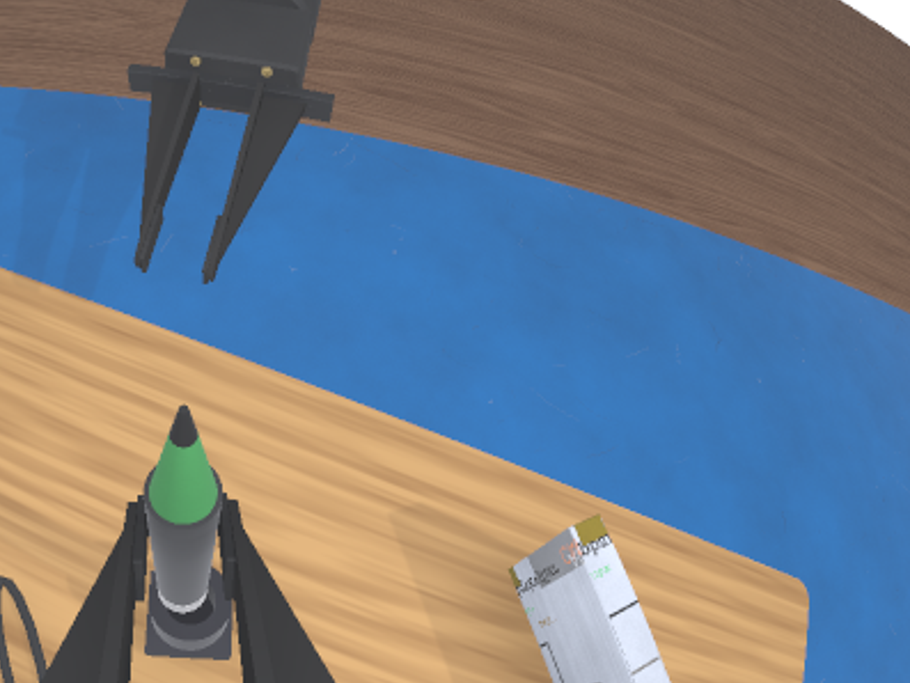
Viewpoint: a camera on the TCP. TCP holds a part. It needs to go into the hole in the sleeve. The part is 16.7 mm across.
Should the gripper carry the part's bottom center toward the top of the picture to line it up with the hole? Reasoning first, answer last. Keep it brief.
Bottom at (182, 589), hole at (190, 600)
Gap along the axis ≈ 1.9 mm
Pushed straight in, it lands at (182, 590)
Its miss has a component of 9.5 px toward the top of the picture
Scale that way ≈ 2.79 px/mm
Offset = 9.5 / 2.79 = 3.4 mm
So: no

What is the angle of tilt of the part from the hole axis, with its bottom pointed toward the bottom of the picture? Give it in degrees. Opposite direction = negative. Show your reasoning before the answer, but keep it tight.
Bottom at (182, 589)
50 mm back along its center line: (182, 551)
If it were straight, that would be at (181, 547)
The difference has a component of 3.7 px toward the bottom of the picture
At about 3.46 px/mm, that's 3.7 / 3.46 = 1.1 mm
Its top leans asin(1.1 / 50) = 1° that way, so its bottom points toward the top of the picture
So: -1
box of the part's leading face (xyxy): [161, 569, 204, 610]
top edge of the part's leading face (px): (182, 569)
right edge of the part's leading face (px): (204, 589)
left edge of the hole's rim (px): (165, 600)
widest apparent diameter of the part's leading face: 43 px
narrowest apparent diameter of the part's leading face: 41 px
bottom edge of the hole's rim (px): (190, 624)
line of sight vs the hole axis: 13°
